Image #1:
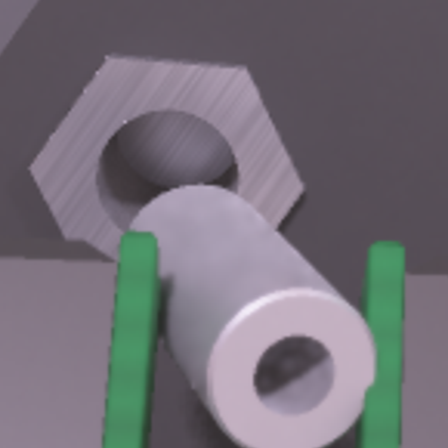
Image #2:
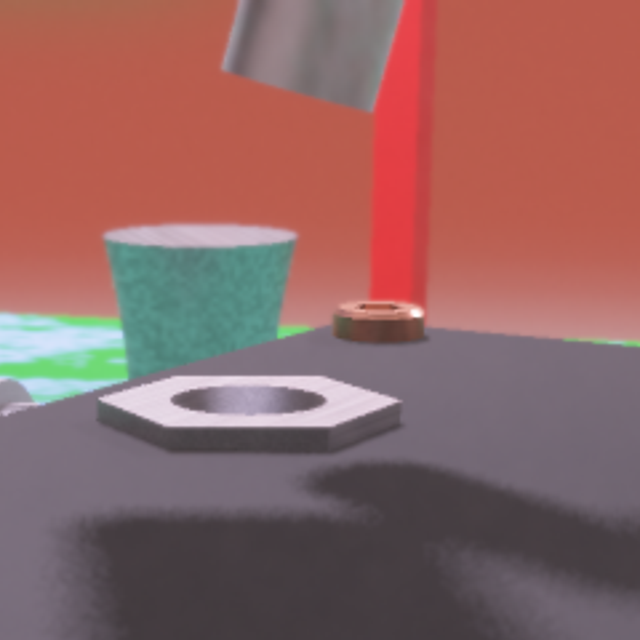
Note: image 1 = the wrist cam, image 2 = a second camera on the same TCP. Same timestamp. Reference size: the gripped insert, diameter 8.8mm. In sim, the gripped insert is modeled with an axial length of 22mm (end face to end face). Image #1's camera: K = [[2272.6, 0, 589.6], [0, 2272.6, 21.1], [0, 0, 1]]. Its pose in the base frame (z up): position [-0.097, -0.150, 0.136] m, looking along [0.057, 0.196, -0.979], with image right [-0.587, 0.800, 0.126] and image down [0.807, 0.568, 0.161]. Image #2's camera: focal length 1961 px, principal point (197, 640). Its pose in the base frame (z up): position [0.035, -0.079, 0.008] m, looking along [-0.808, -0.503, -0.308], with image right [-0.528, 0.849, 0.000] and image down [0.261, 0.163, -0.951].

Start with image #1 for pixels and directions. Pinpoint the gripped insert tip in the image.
(195, 257)
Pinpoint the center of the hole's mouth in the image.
(167, 178)
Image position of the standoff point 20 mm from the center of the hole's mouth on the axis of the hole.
(148, 258)
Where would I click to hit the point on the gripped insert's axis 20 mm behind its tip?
(281, 360)
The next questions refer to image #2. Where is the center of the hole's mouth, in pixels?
(248, 399)
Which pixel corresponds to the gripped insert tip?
(297, 90)
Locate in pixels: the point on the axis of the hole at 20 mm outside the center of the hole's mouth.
(251, 47)
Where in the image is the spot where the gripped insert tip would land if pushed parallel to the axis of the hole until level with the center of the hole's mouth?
(292, 401)
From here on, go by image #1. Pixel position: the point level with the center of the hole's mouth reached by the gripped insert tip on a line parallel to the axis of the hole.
(206, 187)
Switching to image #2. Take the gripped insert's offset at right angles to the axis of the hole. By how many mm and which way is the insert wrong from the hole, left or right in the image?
2.6 mm right
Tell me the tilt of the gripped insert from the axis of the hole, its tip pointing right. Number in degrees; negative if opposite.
-15
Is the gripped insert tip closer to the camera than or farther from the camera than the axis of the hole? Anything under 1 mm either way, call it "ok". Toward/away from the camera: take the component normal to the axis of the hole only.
ok
